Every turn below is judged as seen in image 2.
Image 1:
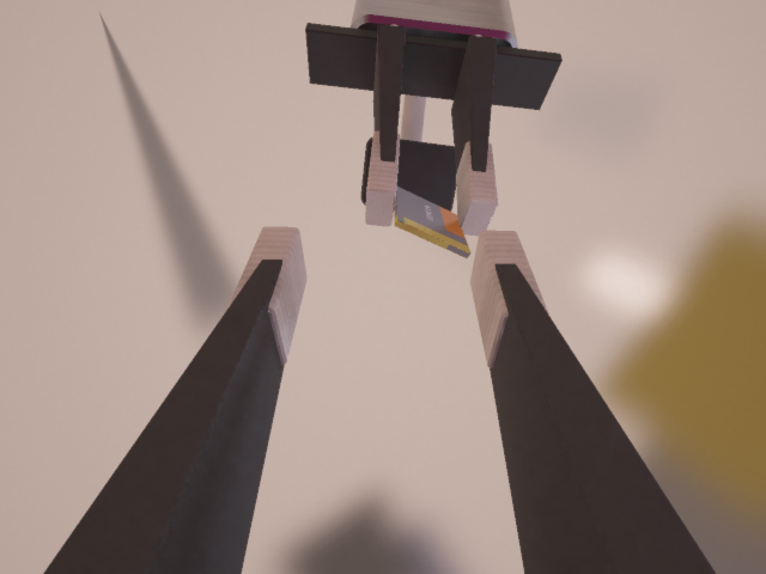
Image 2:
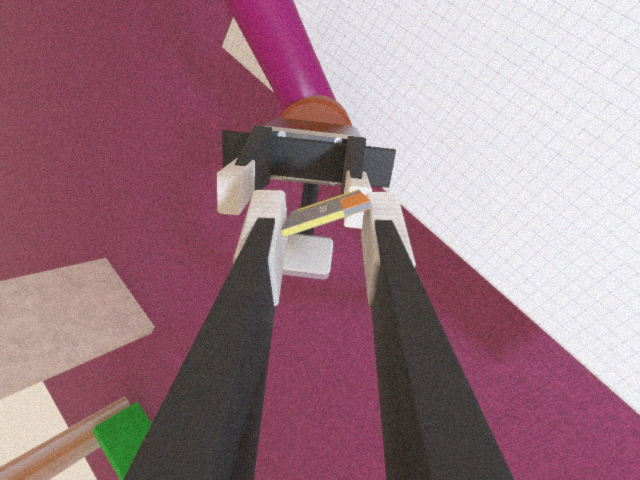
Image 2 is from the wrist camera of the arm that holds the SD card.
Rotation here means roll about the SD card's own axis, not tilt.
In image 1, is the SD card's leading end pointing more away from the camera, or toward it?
toward
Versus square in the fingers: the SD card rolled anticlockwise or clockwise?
anticlockwise
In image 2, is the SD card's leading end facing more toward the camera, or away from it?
away
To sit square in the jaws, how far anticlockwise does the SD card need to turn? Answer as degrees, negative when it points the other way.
-20
